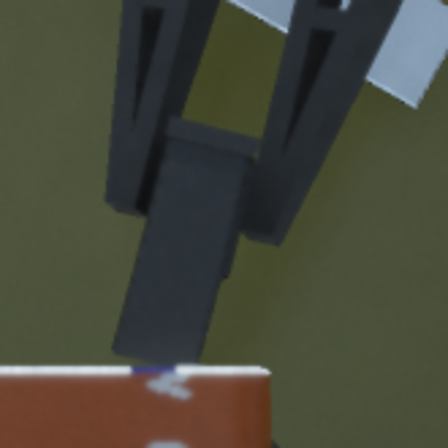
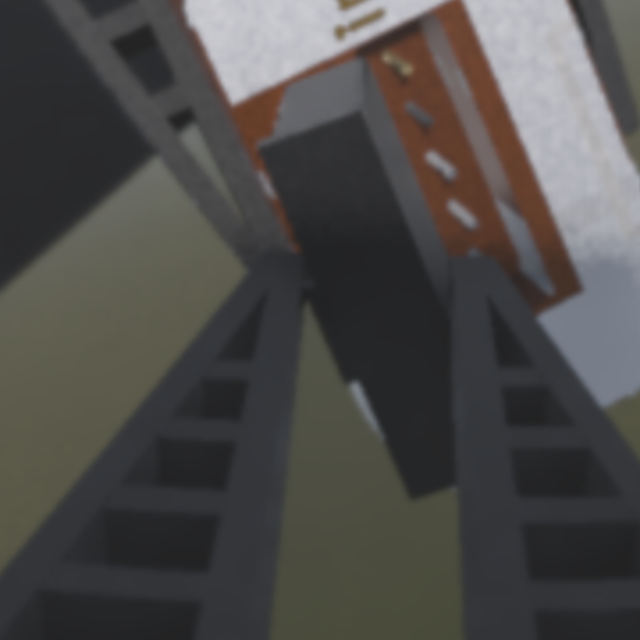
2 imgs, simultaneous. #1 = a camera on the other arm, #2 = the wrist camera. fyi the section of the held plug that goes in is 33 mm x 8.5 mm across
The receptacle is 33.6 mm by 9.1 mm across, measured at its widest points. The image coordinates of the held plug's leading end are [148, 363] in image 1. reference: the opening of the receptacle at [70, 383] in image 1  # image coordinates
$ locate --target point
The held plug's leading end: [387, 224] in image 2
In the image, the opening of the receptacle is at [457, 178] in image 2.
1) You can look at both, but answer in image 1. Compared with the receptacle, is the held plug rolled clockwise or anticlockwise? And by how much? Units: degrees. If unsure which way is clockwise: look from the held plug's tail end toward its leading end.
clockwise, 2°
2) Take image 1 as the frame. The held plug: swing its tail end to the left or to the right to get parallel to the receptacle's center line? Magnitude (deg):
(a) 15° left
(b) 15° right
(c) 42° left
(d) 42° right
a
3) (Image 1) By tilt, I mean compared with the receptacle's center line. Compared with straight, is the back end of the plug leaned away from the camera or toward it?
Toward the camera
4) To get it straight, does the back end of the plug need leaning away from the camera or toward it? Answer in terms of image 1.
Away from the camera
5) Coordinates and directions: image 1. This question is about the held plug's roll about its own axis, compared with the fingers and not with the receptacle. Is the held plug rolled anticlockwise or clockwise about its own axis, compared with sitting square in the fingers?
anticlockwise
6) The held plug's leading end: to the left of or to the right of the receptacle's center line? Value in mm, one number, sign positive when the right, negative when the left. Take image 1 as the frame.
8
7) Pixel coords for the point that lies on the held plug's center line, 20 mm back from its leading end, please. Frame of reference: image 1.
[195, 185]
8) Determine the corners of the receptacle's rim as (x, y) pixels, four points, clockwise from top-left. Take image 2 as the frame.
[350, 49], [434, 8], [556, 296], [478, 337]
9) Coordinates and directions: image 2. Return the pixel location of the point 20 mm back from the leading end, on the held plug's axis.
[387, 300]
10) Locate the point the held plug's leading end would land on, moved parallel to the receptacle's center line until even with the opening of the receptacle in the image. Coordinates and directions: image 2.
[381, 217]
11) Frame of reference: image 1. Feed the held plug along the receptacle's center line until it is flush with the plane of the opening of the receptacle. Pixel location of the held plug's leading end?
[148, 383]
